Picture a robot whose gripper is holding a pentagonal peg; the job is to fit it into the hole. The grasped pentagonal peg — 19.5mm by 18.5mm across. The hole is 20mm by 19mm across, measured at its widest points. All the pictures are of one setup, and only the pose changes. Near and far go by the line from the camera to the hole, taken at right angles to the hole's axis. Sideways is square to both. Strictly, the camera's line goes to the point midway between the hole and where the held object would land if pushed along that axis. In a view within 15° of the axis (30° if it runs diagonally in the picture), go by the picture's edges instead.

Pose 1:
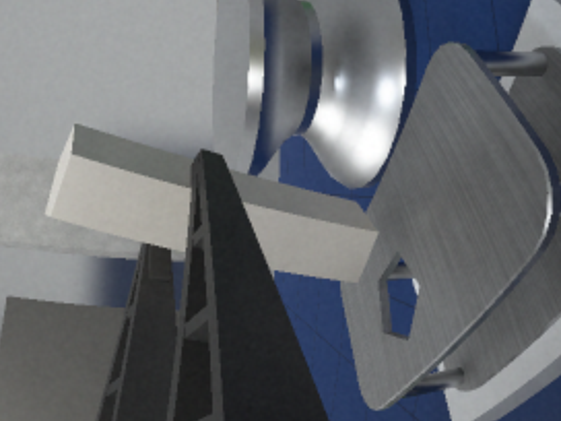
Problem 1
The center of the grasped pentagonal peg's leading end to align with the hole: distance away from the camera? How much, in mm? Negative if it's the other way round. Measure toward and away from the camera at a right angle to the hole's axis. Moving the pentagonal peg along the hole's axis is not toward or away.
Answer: -9
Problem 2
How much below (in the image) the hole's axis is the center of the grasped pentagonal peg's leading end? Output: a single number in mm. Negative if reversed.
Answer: -13
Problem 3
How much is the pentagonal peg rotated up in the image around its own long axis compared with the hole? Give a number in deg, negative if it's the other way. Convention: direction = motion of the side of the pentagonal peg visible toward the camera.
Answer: -2
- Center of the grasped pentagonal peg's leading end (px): (348,245)

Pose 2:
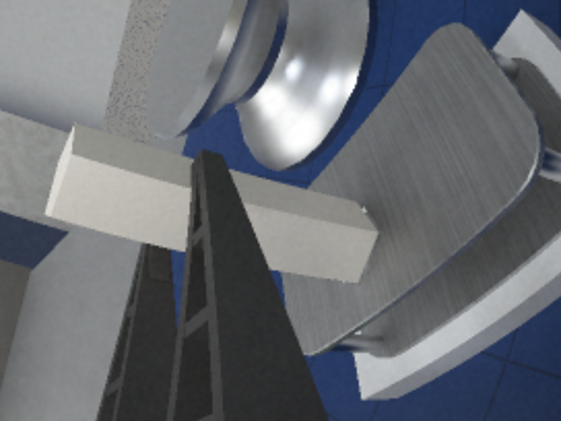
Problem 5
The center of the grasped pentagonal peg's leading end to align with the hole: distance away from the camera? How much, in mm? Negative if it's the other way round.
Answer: 0
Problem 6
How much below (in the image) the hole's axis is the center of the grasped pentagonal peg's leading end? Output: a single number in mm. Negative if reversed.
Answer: 0
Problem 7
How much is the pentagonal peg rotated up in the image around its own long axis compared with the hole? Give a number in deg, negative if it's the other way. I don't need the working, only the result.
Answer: 0
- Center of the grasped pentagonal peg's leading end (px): (348,245)

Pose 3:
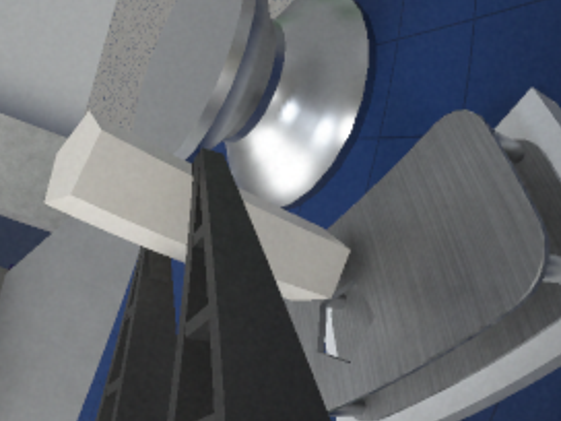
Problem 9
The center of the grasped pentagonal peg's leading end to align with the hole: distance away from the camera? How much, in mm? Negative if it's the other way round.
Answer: -9
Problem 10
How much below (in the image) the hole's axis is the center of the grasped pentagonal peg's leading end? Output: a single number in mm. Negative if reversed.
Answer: -12
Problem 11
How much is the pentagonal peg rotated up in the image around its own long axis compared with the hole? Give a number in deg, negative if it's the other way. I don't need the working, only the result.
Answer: 13
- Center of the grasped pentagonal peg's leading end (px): (316,266)

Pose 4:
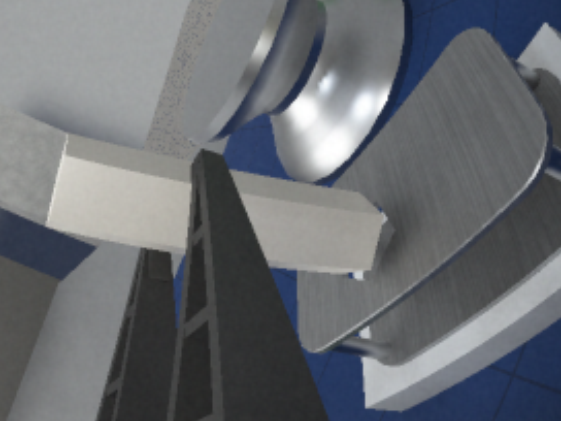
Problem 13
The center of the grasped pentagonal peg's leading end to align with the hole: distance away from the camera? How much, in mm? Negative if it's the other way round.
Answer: 2
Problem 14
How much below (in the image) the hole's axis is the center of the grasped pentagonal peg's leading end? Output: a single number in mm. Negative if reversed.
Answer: -1
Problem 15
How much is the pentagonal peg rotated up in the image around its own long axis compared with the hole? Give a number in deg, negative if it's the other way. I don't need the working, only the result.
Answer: 8
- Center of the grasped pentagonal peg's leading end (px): (357,235)

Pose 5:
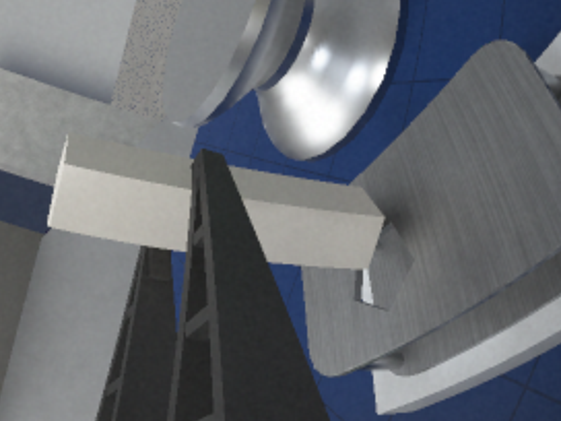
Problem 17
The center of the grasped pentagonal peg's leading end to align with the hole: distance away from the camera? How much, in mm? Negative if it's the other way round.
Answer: -6
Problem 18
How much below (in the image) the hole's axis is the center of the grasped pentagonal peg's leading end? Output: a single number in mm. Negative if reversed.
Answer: -7
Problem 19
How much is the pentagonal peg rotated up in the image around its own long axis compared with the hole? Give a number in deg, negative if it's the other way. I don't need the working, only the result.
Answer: 5
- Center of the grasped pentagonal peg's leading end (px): (356,231)

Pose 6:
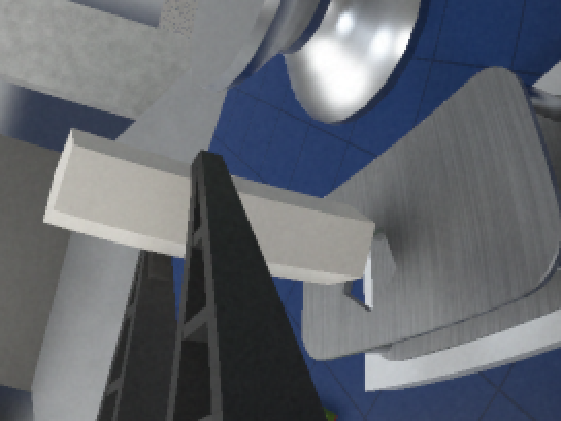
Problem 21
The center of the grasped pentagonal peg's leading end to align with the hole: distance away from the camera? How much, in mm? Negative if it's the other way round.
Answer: -1
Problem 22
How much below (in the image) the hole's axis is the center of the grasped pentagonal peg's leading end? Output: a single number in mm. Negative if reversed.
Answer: -5
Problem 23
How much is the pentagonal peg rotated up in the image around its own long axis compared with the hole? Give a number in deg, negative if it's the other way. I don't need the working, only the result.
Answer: 28
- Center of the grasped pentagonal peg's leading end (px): (347,246)

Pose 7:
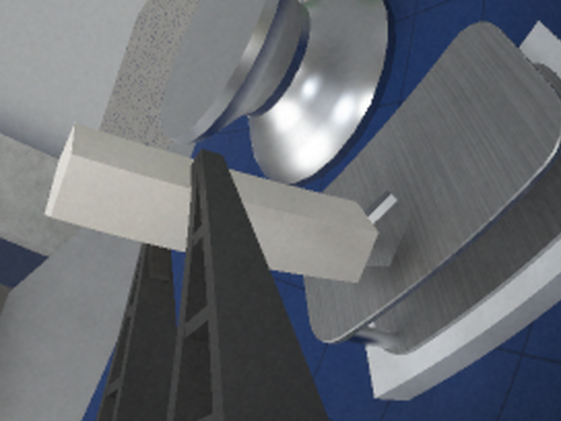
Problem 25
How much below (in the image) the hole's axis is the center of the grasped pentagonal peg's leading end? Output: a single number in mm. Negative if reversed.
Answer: 5
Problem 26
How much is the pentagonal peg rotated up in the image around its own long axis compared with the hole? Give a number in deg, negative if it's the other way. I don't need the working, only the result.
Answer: -3
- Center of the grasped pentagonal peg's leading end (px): (348,245)

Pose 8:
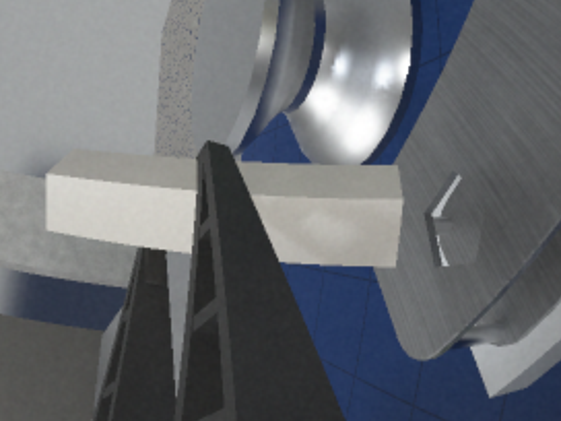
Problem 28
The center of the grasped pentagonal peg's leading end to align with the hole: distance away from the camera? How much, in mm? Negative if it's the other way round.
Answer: 0
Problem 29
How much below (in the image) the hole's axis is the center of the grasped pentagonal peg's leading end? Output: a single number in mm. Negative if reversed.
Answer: 0
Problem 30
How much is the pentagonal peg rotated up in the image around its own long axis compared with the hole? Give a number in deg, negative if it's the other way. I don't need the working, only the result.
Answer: -6
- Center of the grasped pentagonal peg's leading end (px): (395,220)
